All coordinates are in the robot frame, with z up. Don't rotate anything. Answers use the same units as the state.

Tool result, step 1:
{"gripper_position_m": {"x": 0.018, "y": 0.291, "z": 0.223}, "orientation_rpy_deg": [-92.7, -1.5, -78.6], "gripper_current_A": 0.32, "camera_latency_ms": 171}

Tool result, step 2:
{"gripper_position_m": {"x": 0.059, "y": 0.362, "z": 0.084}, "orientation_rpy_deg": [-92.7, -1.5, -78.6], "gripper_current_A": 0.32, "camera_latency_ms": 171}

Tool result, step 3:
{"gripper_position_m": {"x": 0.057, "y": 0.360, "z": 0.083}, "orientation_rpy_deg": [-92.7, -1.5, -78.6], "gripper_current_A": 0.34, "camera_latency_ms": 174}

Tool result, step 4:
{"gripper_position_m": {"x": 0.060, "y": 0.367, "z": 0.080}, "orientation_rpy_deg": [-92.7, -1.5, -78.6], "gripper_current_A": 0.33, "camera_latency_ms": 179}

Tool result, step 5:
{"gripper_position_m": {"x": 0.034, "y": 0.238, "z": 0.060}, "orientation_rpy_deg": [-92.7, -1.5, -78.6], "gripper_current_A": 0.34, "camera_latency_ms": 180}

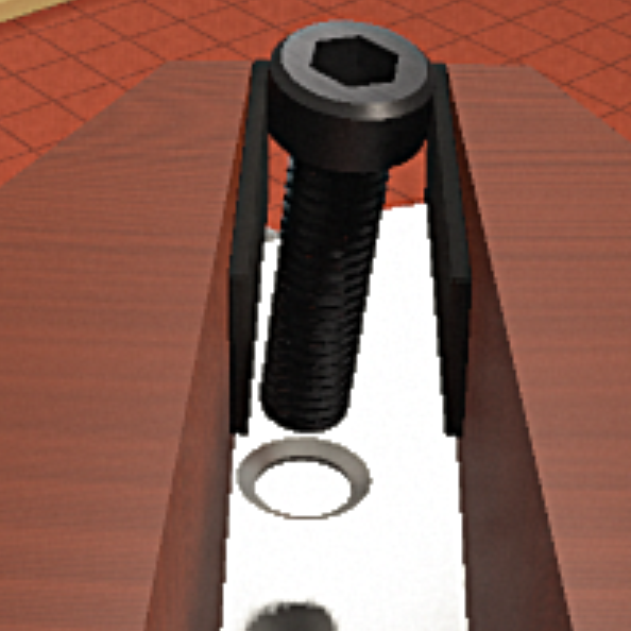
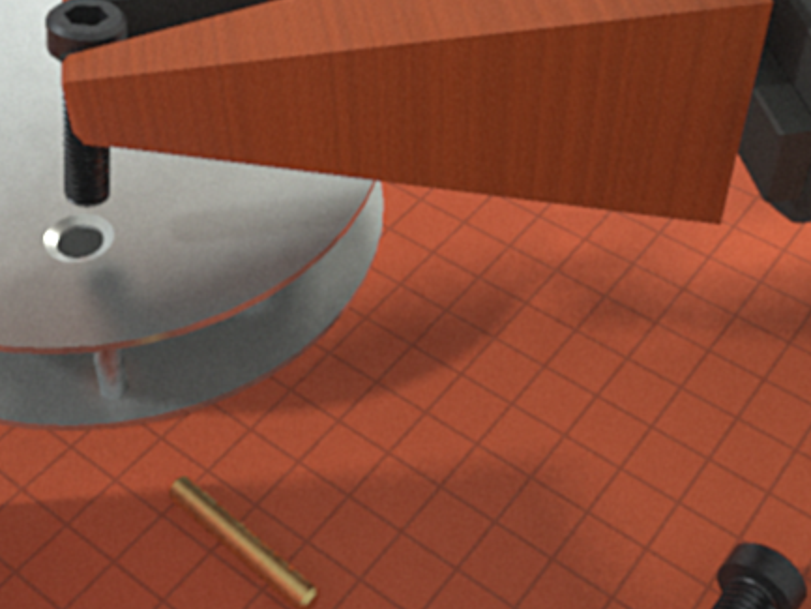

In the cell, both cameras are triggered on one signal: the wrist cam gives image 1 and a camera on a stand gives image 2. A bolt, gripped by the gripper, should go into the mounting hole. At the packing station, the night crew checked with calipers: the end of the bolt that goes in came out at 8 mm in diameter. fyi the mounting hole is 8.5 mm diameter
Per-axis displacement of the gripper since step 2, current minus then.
{"x": -0.025, "y": -0.124, "z": -0.024}

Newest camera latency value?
180 ms
